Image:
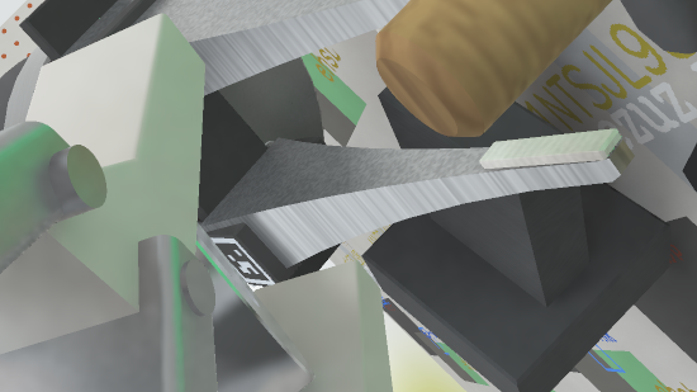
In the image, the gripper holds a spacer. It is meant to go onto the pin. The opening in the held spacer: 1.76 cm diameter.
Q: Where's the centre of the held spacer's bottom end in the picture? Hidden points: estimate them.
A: [211, 247]
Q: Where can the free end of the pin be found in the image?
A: [416, 97]
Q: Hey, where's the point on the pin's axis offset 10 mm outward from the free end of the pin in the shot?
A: [353, 162]
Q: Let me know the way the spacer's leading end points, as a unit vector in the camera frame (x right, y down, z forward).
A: [0.78, -0.63, -0.03]
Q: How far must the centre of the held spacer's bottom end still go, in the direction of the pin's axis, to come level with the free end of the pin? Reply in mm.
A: 27 mm
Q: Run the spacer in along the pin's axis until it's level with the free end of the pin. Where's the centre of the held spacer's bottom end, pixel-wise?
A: [377, 78]
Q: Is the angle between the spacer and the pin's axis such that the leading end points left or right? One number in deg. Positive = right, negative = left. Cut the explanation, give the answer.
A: +6
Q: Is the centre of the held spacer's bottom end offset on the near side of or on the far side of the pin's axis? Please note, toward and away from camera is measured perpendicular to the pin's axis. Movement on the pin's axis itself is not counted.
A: Far side
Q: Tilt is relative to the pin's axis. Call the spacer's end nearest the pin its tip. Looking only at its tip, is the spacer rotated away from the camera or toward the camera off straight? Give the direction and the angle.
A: Toward the camera, 4°
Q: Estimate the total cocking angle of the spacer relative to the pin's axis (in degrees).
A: 7°
